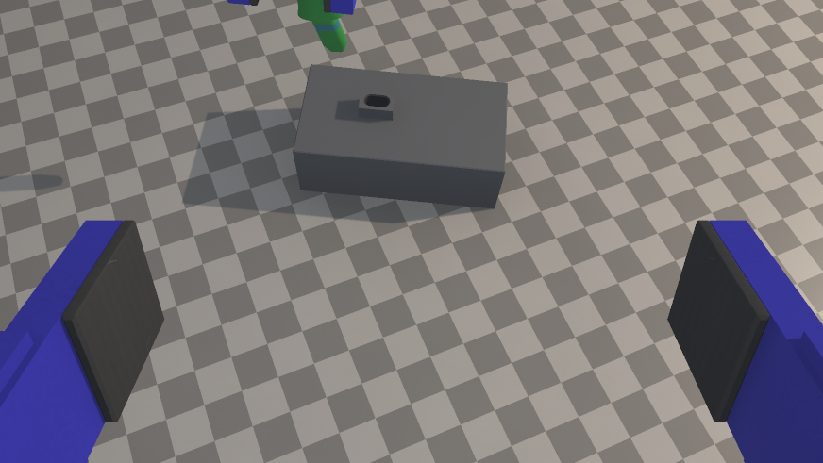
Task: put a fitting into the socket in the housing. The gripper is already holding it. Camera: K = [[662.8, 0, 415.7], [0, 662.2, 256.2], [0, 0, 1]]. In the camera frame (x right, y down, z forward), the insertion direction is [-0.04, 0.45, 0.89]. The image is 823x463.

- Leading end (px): (337, 48)
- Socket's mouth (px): (376, 100)
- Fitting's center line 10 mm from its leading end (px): (325, 22)
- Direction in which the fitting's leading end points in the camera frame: [0.22, 0.46, 0.86]
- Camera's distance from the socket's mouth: 22.0 cm
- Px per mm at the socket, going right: 3.1
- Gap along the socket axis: 24.8 mm
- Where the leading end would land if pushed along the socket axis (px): (342, 105)
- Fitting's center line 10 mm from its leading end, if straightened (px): (335, 21)
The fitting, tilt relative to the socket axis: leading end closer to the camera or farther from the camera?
Closer
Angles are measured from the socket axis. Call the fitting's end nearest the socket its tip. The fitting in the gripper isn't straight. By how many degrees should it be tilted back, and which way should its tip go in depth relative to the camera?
3°, tip away from the camera
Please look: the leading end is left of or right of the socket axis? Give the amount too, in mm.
11.0 mm left
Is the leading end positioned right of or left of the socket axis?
Left
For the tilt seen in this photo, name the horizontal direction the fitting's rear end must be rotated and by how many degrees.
Right, 15°
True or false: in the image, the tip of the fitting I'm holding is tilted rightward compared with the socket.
True
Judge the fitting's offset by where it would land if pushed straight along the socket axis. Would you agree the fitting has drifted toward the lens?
Yes
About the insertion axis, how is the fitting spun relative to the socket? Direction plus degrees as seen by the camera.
CW 10°
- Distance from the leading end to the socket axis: 11.1 mm
